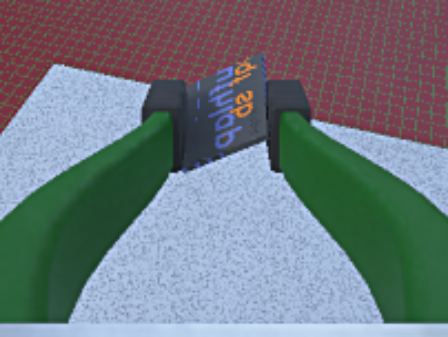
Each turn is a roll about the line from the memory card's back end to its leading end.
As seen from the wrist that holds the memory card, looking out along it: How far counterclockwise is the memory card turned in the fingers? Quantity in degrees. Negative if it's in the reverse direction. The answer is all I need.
30
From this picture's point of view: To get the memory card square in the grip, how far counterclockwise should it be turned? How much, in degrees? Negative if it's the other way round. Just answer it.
-30
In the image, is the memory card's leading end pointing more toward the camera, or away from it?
Away
